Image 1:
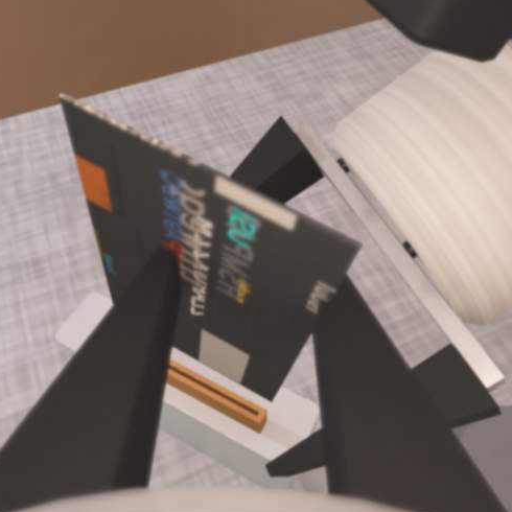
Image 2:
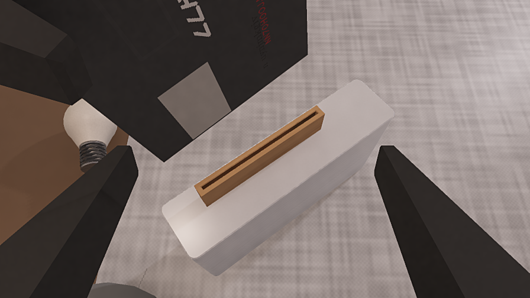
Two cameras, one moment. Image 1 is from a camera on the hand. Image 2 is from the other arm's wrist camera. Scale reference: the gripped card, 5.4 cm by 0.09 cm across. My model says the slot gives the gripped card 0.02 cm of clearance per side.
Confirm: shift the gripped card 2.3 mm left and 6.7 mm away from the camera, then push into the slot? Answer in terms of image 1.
Not yet. Tilt the gripped card's top 6° left and 6° away from the camera, pivoting on its bottom. Then make that move, and guide it straight in.

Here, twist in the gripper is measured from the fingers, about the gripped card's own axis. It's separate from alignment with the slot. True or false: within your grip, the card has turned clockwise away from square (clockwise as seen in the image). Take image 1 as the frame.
True

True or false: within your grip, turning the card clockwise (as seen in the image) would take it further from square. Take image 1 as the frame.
True
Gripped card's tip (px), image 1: (192, 356)
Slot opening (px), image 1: (190, 377)
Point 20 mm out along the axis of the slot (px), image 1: (183, 354)
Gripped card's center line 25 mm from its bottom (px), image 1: (194, 323)
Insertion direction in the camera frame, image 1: [0.00, 0.57, 0.82]
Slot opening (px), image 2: (262, 147)
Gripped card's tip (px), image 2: (237, 106)
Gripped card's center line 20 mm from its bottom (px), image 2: (220, 66)
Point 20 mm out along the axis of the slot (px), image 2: (261, 120)
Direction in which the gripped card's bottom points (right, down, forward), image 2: [0.13, 0.35, 0.93]
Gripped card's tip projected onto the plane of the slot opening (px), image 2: (244, 151)
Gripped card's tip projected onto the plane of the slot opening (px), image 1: (202, 393)

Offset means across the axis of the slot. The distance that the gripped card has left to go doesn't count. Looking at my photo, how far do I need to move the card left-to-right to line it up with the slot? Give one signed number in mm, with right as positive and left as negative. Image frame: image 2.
+7.0 mm

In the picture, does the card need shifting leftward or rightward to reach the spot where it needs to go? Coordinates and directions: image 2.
It needs shifting rightward.
